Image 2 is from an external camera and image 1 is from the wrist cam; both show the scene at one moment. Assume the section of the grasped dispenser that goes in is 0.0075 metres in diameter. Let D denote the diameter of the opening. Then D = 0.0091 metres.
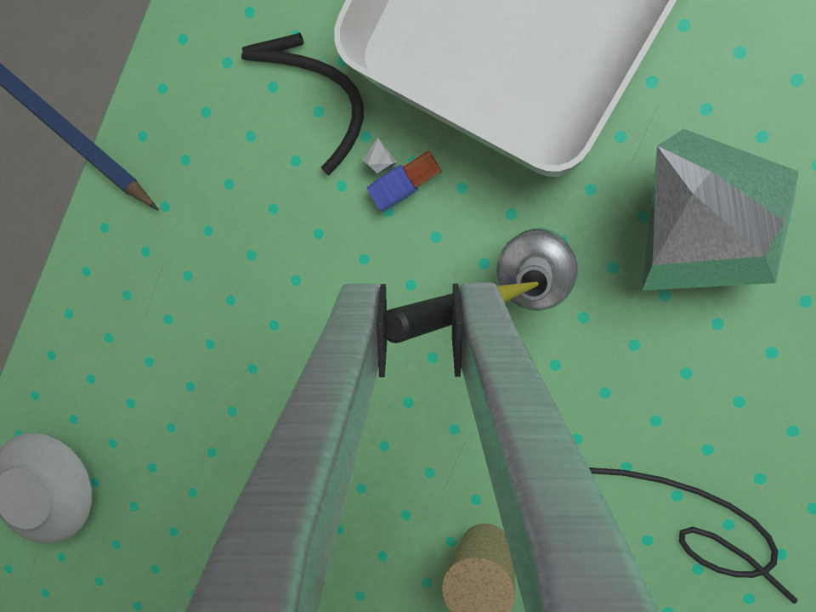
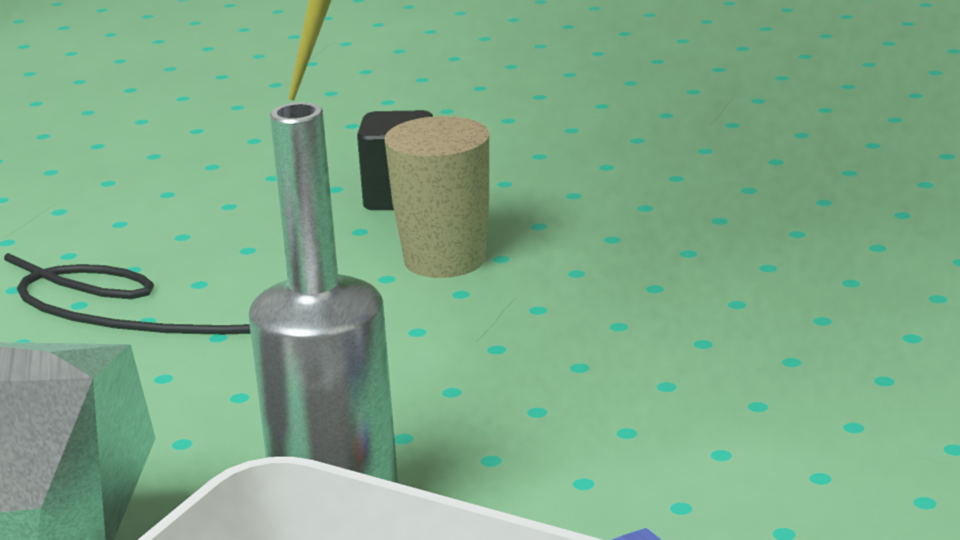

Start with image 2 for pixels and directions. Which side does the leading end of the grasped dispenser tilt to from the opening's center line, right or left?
Left
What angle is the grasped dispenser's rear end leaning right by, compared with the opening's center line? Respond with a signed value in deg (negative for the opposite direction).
+20
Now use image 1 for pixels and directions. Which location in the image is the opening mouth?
[533, 283]
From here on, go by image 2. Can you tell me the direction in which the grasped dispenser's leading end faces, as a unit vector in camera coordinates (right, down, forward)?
[-0.30, 0.86, 0.40]
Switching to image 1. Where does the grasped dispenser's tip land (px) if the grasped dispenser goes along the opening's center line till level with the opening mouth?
[536, 283]
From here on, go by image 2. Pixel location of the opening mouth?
[296, 111]
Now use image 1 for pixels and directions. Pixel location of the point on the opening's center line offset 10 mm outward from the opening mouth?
[533, 286]
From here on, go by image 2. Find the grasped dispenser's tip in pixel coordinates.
[291, 99]
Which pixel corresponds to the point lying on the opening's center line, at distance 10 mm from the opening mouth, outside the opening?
[292, 70]
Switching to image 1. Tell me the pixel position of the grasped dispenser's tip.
[536, 284]
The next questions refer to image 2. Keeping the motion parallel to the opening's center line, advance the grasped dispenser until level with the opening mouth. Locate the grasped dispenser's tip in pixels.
[292, 111]
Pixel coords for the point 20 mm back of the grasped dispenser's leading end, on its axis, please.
[314, 19]
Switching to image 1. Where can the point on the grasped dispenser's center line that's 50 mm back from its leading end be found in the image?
[468, 304]
